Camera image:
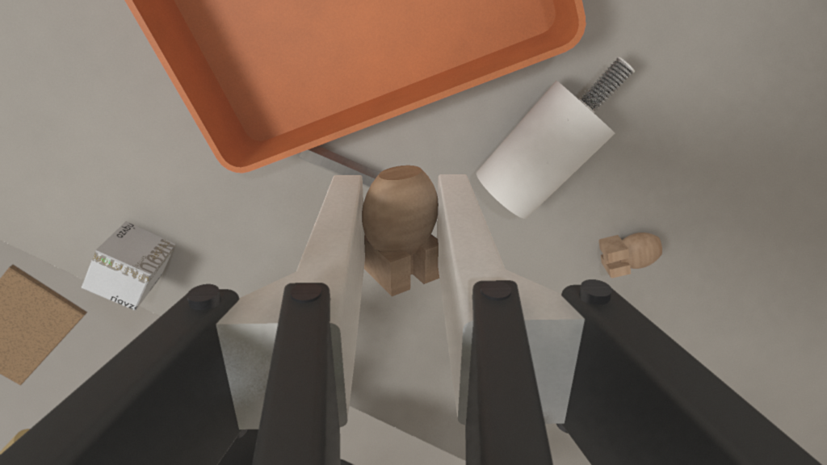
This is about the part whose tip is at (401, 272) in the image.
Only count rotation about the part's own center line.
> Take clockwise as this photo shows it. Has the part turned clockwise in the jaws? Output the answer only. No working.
No

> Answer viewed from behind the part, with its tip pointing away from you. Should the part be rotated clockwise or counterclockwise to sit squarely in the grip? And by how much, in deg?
Clockwise, 31.5°

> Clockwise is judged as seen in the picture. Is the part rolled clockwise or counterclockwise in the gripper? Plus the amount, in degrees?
Counterclockwise, 31.5°
